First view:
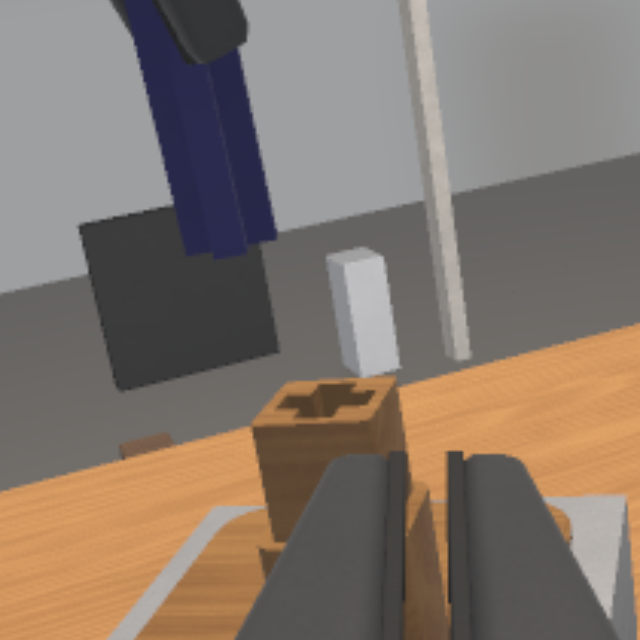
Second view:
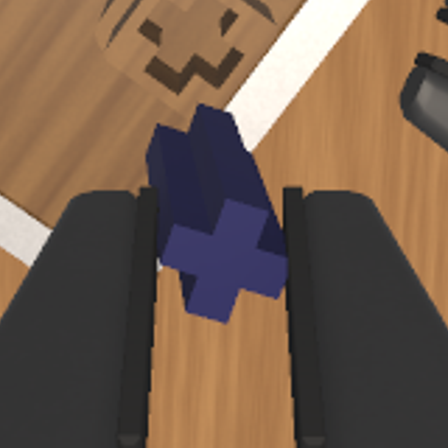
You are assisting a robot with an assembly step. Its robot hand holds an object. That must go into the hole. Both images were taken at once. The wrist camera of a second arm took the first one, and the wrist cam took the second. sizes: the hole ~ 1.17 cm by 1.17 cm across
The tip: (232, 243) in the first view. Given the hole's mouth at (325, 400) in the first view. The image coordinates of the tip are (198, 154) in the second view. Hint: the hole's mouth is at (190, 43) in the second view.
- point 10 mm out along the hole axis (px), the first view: (311, 321)
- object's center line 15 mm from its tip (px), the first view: (202, 111)
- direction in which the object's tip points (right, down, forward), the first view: [0.17, 0.89, 0.42]
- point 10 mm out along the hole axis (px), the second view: (190, 58)
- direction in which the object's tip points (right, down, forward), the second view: [-0.05, -0.28, 0.96]
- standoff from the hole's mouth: 21.5 mm
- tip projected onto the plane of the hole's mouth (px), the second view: (197, 110)
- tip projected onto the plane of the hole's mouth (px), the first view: (265, 419)
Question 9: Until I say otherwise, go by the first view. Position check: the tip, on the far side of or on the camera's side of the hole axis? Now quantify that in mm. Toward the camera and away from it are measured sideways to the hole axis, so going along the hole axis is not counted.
camera's side, 2.9 mm
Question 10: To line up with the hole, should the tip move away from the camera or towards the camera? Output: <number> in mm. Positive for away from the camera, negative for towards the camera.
2.9
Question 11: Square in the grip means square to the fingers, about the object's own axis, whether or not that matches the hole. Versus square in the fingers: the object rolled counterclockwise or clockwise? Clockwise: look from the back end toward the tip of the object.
clockwise
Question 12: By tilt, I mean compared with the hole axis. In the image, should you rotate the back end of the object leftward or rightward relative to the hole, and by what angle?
Rightward, 2°
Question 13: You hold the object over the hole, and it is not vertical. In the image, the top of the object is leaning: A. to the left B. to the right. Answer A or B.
A
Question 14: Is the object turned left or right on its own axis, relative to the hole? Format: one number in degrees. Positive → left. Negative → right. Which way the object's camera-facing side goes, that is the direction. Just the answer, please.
-18
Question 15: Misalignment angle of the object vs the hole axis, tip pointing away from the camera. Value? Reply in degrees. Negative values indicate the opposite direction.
5
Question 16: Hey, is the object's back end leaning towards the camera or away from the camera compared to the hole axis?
towards
